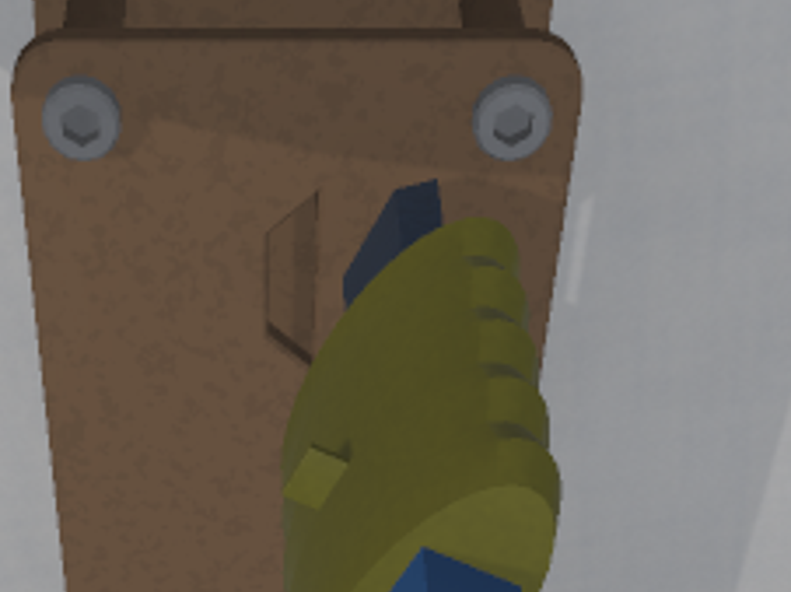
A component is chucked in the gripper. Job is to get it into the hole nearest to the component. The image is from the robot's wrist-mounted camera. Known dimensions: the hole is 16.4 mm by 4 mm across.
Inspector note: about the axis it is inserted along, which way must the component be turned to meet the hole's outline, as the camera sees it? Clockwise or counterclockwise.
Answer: counterclockwise

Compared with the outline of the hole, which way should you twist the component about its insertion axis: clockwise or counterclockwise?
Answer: Twist it counterclockwise.

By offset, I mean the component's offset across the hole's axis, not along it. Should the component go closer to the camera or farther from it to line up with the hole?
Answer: Farther

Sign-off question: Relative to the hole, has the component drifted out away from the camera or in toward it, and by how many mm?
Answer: In toward the camera, 4.8 mm

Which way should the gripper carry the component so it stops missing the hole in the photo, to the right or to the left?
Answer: It should carry it to the left.
